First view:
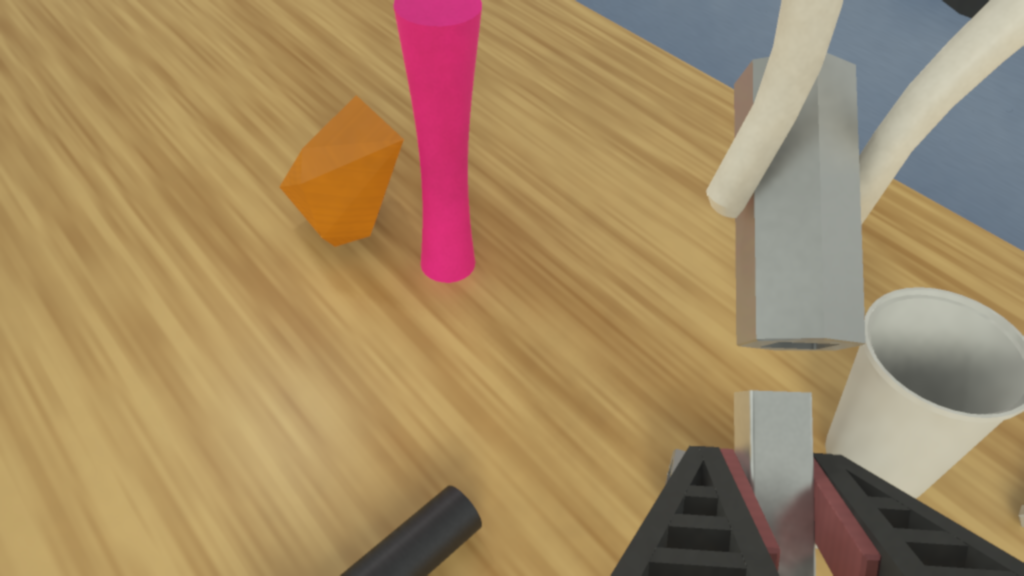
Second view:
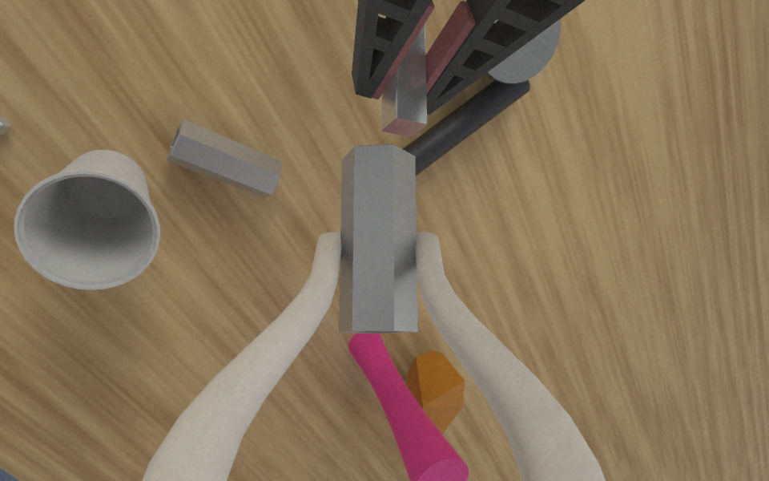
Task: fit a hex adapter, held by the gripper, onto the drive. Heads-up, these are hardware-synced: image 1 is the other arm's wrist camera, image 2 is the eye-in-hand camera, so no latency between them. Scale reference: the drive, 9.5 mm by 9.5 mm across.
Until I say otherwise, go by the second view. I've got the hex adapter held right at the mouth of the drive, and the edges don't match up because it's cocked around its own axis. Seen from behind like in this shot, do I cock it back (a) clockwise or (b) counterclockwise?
a
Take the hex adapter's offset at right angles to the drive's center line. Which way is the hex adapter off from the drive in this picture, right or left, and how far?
Left, 7.1 mm
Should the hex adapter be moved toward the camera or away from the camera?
toward the camera
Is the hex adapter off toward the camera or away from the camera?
away from the camera
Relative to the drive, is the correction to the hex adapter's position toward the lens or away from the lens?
Toward the lens
